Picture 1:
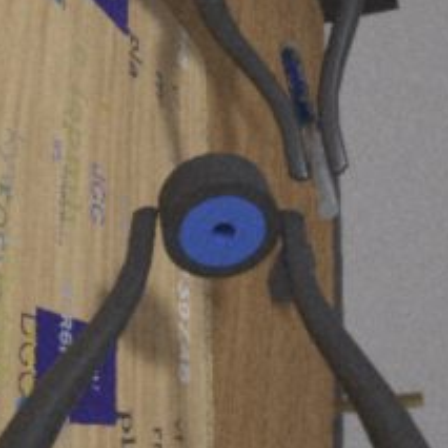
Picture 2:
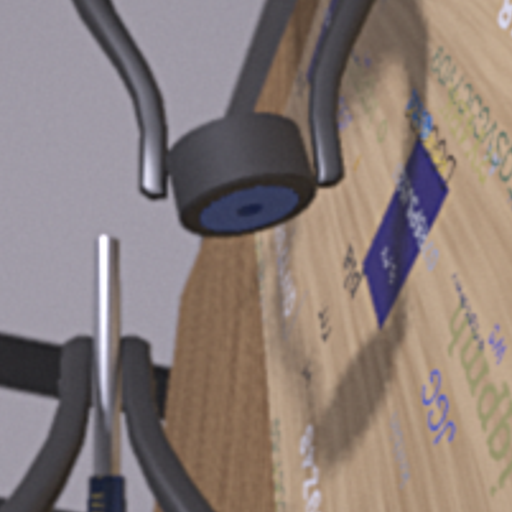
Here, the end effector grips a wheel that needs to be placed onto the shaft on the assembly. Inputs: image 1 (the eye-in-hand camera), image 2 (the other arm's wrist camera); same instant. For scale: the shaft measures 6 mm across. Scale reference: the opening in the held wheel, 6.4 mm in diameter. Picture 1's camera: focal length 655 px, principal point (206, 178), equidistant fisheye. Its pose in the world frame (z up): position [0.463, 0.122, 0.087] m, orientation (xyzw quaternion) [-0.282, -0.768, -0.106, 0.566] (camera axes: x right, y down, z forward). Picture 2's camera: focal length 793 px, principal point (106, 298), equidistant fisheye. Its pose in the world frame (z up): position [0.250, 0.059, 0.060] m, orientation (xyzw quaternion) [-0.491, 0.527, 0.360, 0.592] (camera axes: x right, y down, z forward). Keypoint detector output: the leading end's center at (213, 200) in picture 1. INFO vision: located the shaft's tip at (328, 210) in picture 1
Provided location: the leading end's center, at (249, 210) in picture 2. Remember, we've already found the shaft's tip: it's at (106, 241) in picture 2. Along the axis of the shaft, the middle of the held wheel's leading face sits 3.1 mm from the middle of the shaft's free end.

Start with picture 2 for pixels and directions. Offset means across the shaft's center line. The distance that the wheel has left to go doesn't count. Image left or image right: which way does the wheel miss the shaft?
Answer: Image right
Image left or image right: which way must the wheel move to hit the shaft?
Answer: Image left
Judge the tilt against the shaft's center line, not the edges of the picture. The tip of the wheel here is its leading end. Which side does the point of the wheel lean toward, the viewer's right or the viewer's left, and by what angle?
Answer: The viewer's right, 10°
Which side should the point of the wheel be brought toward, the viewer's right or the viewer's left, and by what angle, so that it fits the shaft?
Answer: The viewer's left, 10°
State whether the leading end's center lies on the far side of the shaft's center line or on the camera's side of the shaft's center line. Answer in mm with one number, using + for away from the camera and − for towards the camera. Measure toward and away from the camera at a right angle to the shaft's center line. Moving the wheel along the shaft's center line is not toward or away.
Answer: -9.3
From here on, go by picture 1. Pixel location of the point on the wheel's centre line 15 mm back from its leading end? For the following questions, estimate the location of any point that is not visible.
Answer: (222, 232)
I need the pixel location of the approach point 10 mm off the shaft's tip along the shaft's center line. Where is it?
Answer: (333, 230)
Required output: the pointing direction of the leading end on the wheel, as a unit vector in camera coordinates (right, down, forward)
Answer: [-0.15, -0.53, 0.84]
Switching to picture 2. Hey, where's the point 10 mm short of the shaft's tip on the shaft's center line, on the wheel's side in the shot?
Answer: (106, 200)
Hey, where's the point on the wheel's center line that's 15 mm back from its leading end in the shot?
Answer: (233, 150)
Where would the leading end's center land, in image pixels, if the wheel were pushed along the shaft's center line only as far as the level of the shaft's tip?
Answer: (250, 223)
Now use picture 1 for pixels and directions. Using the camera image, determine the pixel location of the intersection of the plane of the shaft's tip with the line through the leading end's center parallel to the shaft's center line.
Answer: (213, 194)
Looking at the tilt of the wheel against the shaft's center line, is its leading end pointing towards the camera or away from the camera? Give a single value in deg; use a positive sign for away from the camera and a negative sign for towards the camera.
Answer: -3
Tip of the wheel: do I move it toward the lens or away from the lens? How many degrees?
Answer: Away from the lens, 3°
